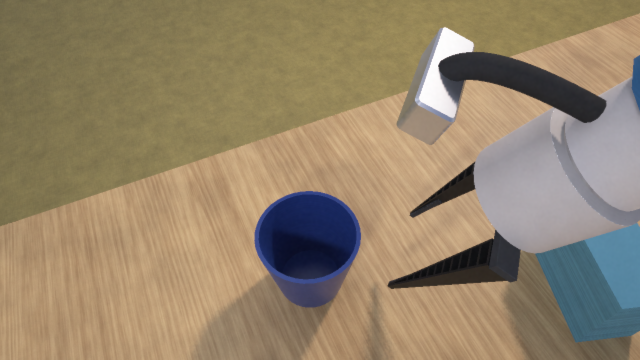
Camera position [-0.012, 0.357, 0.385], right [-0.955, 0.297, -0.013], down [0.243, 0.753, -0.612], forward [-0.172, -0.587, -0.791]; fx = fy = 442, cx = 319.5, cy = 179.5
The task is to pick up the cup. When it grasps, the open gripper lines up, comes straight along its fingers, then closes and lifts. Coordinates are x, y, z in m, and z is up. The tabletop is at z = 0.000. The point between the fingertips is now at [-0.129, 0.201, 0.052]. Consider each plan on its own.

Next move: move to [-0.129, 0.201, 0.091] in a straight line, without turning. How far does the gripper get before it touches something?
All the way

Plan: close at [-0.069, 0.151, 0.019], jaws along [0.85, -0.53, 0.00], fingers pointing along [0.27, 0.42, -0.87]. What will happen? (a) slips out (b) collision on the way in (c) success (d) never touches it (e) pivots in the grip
a

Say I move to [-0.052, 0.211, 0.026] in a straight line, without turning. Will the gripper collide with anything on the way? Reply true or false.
true
